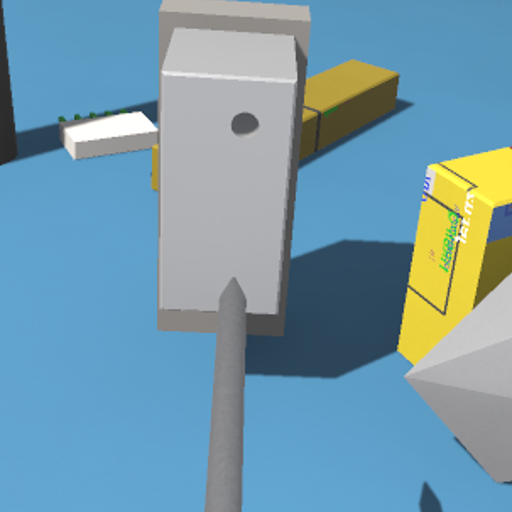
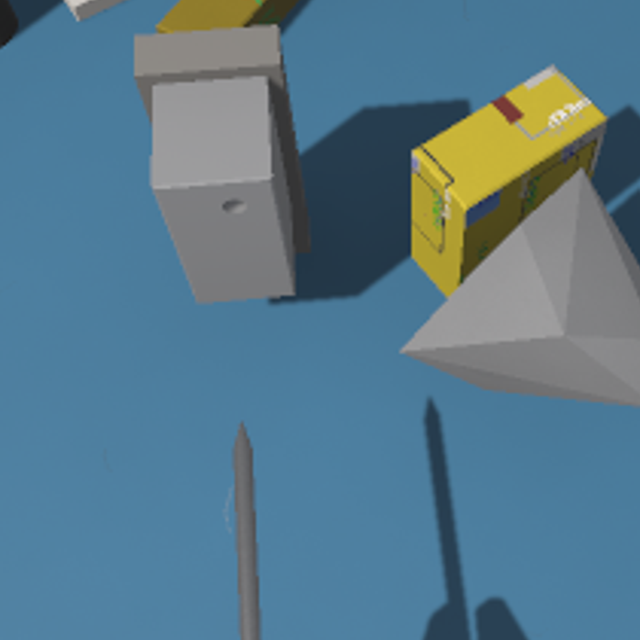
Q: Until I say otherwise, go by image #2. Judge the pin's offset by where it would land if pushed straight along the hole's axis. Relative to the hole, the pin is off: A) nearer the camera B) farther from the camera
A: B
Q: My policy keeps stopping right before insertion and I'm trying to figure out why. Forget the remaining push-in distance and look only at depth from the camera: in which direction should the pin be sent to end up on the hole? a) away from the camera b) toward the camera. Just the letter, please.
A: b
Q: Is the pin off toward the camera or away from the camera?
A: away from the camera
